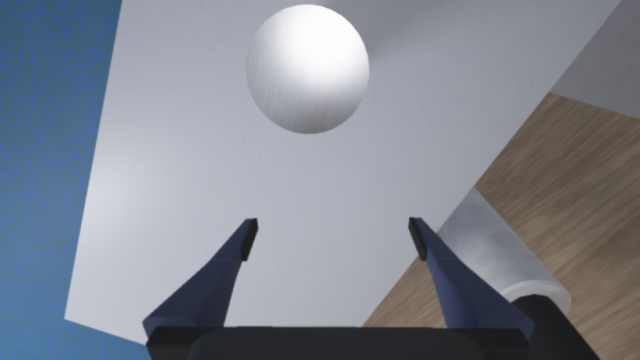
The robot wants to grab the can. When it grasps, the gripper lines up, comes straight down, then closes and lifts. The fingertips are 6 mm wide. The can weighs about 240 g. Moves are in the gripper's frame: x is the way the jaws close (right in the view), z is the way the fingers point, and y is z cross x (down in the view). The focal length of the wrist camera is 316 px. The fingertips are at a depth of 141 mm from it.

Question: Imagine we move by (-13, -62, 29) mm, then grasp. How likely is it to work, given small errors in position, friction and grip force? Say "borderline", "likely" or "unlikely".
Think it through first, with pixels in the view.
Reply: Open fingertips: (227, 72) and (377, 68)
Their height above the table: 128 mm
Way in: clear.
The fingers overlap it by 6 mm from their tips.
Width at the pads: 52 mm
Once gripped, the pads press on it head-on.
Weight: about 240 g
Center of mass: (314, 60), 2 mm horizontally from the middle of where it's gripped
The pads can hold that.
Answer: likely

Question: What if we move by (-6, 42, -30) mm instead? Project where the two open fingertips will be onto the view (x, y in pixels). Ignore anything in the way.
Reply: (241, 347) and (401, 348)

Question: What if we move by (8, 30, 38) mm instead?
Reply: (289, 230) and (402, 229)

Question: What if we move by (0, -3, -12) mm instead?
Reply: (251, 234) and (415, 233)

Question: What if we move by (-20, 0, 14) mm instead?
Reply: (224, 207) and (361, 206)

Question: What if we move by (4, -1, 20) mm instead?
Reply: (274, 199) and (408, 197)

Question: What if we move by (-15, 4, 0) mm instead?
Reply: (226, 230) and (373, 229)

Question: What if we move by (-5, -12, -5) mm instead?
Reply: (241, 206) and (401, 204)

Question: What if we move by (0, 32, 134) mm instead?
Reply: (293, 168) and (370, 167)
